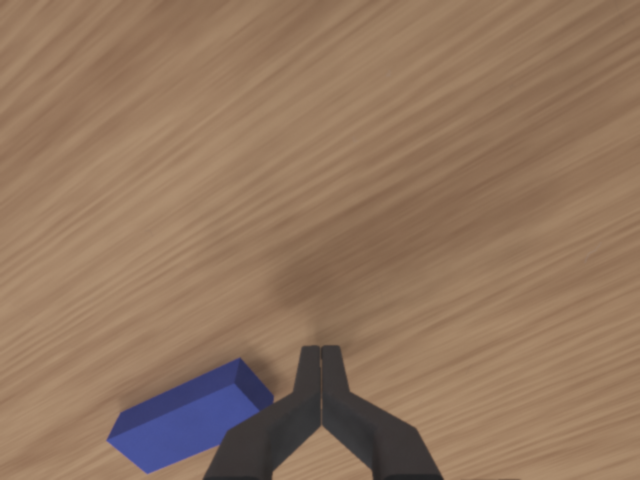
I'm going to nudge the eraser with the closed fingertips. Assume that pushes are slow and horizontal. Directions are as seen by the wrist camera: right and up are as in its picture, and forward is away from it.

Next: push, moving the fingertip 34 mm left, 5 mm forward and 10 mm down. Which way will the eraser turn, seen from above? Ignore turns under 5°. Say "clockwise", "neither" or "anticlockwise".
anticlockwise

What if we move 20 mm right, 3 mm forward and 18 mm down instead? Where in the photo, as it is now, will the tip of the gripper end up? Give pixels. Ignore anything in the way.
(378, 413)

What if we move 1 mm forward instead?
(321, 363)

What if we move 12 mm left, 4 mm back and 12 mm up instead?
(283, 330)
